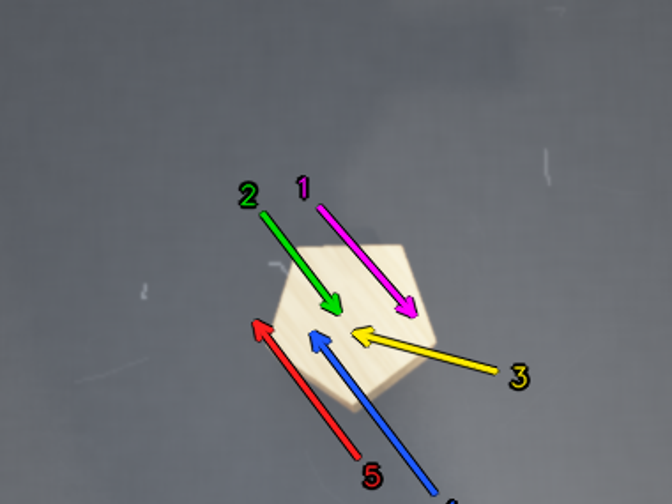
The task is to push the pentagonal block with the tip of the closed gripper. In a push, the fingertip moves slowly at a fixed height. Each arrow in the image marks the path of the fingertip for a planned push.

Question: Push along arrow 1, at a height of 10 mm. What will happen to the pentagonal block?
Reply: It slides, and turns clockwise by about 35° (seen from above).
